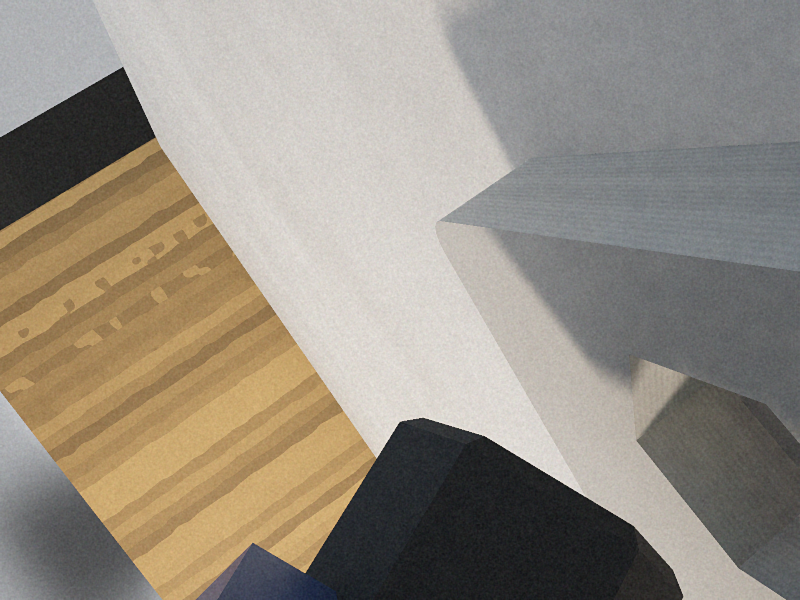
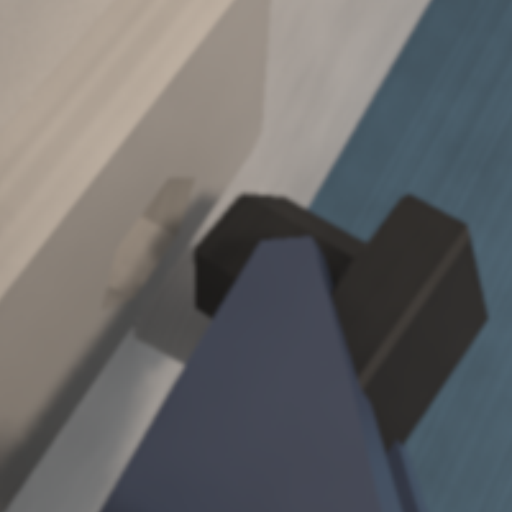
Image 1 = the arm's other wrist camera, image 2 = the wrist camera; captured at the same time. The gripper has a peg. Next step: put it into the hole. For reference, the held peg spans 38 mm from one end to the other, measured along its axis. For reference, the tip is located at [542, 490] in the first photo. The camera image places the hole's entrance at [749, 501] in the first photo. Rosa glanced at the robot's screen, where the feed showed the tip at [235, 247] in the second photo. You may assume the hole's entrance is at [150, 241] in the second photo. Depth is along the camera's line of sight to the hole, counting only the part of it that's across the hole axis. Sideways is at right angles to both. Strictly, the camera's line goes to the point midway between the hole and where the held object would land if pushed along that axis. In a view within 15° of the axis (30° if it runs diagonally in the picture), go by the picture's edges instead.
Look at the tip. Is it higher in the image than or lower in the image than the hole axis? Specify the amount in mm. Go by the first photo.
9.2 mm higher

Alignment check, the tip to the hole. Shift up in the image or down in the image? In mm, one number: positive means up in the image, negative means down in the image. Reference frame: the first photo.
-9.2

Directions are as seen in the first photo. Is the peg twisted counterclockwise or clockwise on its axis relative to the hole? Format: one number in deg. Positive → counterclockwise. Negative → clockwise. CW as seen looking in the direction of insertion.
6

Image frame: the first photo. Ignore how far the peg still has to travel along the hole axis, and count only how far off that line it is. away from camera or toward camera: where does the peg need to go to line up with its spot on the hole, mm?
toward camera, 2.1 mm

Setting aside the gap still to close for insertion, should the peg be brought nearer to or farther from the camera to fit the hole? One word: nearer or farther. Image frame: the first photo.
nearer

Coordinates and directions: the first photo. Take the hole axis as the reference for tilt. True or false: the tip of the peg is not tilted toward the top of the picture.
False

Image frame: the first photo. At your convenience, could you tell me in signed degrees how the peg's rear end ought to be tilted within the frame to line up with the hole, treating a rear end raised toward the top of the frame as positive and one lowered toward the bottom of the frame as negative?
+21°
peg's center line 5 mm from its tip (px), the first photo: [509, 551]
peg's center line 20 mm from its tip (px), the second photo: [330, 305]
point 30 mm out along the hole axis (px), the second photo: [322, 333]
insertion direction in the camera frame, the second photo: [-0.88, -0.47, -0.01]
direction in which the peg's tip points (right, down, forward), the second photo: [-0.82, -0.45, 0.36]
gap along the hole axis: 10.4 mm
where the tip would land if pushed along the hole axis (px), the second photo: [179, 217]
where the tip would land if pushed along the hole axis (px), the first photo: [647, 407]
